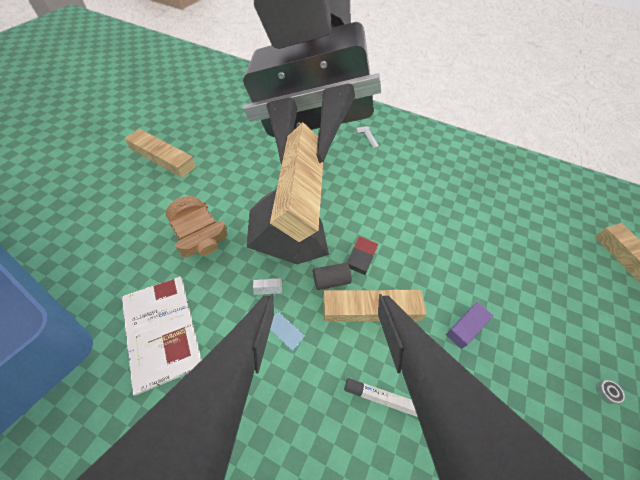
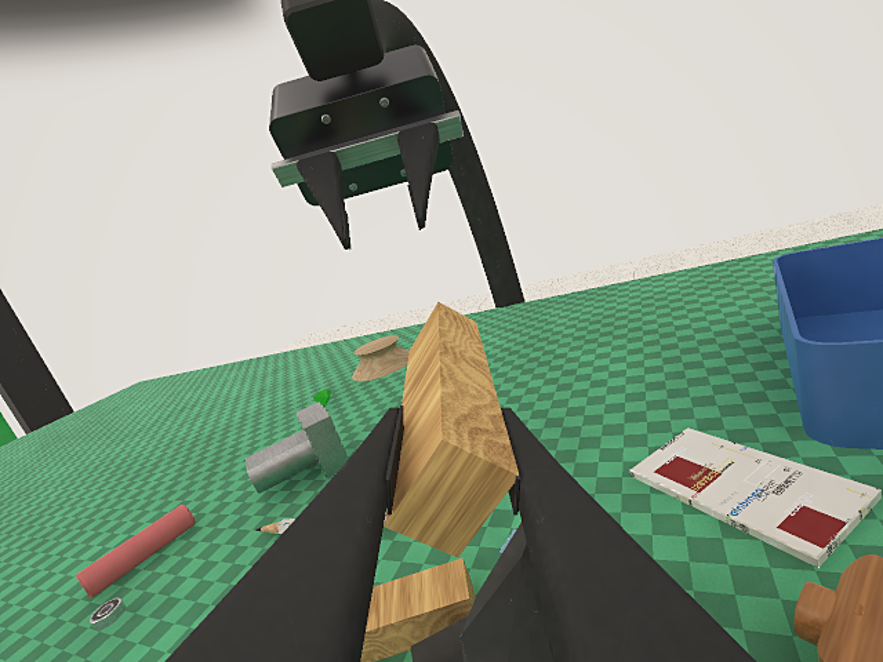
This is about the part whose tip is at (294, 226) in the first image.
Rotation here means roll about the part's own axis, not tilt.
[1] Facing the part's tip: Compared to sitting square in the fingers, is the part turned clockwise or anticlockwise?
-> Anticlockwise

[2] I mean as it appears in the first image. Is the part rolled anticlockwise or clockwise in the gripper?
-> Anticlockwise
